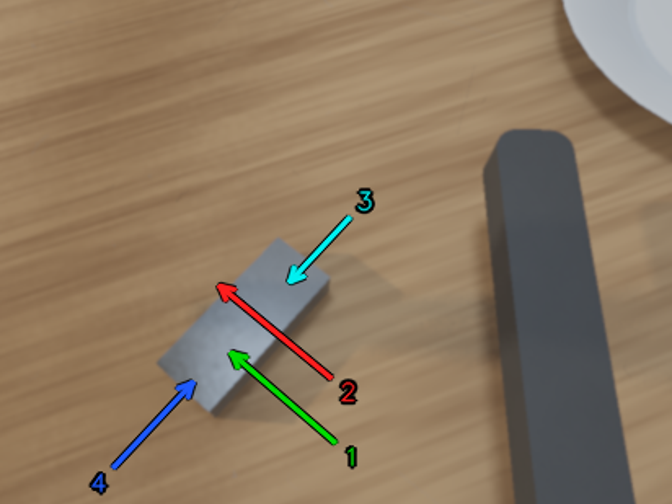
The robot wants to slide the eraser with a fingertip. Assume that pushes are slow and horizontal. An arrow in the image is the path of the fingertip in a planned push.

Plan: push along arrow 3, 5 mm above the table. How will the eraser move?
It slides along with almost no turn.
